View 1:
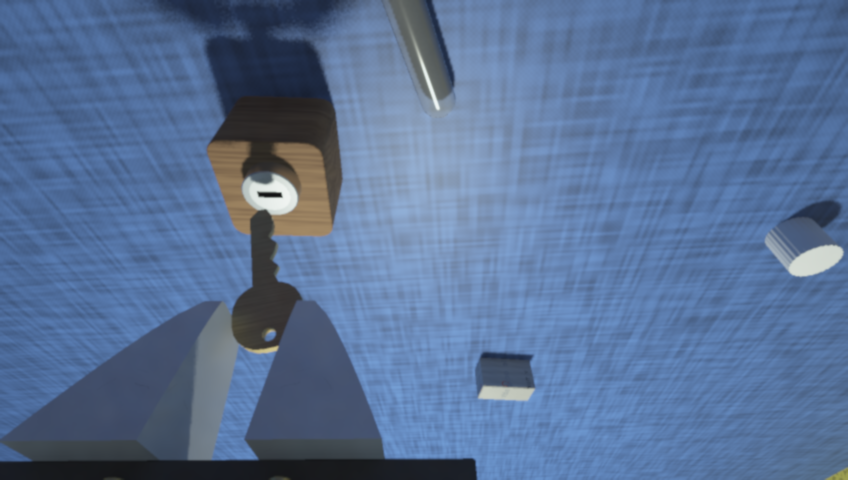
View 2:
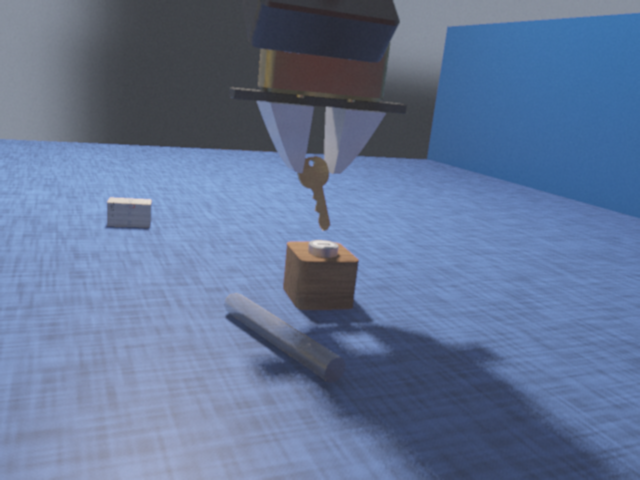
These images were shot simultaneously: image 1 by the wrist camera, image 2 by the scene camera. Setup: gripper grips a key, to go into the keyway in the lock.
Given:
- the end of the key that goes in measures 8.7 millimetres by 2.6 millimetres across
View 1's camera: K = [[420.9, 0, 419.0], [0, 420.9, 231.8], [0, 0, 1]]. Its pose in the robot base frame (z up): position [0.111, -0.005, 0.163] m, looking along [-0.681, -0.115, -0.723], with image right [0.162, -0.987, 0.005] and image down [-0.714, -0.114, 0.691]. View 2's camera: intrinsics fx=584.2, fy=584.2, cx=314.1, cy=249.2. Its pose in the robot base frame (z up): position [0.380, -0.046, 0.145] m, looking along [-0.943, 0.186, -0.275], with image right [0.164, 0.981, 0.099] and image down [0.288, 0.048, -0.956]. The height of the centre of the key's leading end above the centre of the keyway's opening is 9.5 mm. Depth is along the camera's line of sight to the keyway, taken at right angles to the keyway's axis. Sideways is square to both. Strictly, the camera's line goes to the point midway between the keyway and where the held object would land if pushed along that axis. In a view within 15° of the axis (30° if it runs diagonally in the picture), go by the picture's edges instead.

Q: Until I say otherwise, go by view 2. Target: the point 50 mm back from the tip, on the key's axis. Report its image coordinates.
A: (309, 157)
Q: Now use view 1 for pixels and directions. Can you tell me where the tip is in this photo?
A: (263, 211)
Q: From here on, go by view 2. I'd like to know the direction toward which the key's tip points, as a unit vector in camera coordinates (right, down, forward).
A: [0.20, 0.97, 0.10]
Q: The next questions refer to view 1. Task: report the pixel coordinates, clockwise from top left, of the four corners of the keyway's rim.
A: (256, 191), (281, 191), (283, 198), (258, 197)
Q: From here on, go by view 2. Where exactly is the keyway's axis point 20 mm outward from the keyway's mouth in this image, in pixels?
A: (326, 215)
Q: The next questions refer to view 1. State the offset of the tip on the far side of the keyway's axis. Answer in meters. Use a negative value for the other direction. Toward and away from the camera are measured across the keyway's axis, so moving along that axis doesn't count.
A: 0.0001
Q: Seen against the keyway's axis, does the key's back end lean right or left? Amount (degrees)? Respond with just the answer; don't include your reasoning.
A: right, 19°
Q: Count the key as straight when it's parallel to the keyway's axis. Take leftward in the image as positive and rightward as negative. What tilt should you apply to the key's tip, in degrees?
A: -19°
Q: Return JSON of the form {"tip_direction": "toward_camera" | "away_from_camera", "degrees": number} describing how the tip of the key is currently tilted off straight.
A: {"tip_direction": "toward_camera", "degrees": 7}
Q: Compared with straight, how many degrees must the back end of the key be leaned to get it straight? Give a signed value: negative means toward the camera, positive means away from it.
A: -7°
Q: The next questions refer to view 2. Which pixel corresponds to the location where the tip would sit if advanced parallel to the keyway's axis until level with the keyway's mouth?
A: (323, 244)
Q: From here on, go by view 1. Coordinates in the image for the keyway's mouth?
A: (270, 194)
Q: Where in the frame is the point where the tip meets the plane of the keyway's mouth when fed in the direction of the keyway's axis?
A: (270, 194)
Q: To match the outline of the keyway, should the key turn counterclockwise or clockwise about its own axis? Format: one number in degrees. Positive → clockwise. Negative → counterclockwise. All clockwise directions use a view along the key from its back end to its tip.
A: 2
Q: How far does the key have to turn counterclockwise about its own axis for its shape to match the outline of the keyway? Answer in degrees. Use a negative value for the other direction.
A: -2
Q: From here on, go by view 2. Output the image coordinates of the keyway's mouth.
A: (323, 244)
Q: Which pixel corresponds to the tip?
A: (325, 230)
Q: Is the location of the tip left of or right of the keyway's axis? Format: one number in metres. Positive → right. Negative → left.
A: 0.0000
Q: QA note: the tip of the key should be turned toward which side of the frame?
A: Left
